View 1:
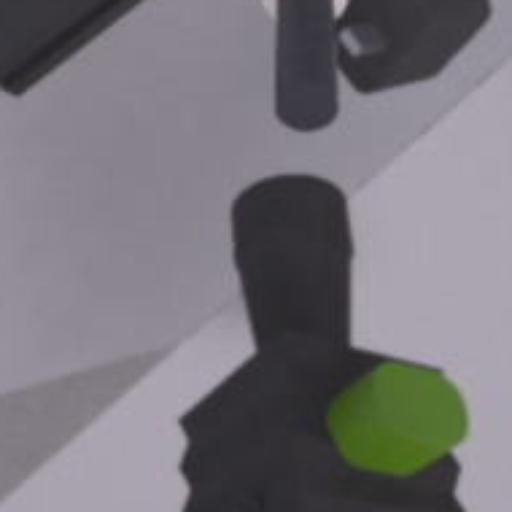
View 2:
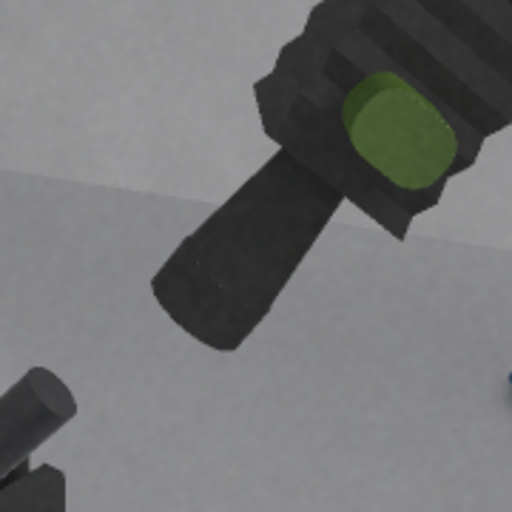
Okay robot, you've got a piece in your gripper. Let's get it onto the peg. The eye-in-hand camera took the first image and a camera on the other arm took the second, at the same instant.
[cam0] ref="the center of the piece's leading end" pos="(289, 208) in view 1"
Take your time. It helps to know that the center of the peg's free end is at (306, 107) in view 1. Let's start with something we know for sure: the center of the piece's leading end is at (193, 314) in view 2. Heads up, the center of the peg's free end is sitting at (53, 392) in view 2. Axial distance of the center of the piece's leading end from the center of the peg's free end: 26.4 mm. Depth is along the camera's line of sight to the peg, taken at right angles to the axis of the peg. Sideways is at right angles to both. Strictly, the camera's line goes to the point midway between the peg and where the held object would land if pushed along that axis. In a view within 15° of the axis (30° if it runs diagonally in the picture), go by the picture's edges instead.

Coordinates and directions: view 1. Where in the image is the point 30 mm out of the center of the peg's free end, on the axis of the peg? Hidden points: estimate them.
(308, 250)
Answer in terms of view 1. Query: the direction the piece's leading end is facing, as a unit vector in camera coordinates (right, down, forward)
[-0.10, -0.83, 0.55]
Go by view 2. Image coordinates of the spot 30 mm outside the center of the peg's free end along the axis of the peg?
(189, 271)
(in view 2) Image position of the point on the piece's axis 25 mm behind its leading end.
(305, 181)
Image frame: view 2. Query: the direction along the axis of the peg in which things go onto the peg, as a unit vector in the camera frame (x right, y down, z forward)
[-0.70, 0.55, 0.45]
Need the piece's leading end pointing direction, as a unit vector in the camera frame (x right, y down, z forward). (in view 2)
[-0.60, 0.66, 0.45]
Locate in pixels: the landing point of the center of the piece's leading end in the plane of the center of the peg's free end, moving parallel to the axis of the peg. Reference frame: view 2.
(73, 418)
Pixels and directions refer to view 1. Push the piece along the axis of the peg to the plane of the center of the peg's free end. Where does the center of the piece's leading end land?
(289, 85)
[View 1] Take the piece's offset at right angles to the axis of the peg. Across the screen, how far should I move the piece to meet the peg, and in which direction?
2.6 mm to the right
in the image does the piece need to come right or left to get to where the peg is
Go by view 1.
right
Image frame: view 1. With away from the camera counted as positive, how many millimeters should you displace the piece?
4.5 mm
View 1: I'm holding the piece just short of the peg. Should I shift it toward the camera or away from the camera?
I should shift it away from the camera.
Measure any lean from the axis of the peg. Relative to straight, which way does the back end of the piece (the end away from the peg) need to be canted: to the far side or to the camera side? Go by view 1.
Camera side
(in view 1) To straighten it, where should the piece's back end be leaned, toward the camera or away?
It should be leaned toward the camera.
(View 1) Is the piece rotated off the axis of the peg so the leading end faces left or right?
left
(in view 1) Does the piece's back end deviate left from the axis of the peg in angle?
no
